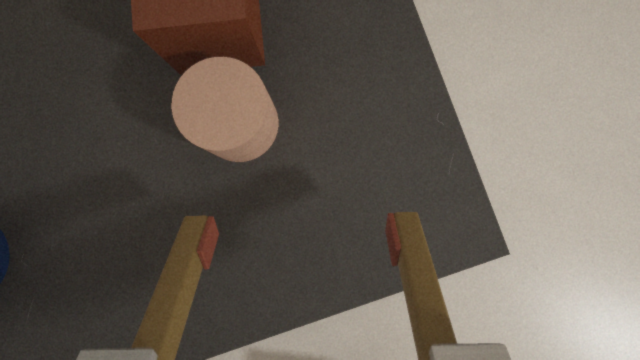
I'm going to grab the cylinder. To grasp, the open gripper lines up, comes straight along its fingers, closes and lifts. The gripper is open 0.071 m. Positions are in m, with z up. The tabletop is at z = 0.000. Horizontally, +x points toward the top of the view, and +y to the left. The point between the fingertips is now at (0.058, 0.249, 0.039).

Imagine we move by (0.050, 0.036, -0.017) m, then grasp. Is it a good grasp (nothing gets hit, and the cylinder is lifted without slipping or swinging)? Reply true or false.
true
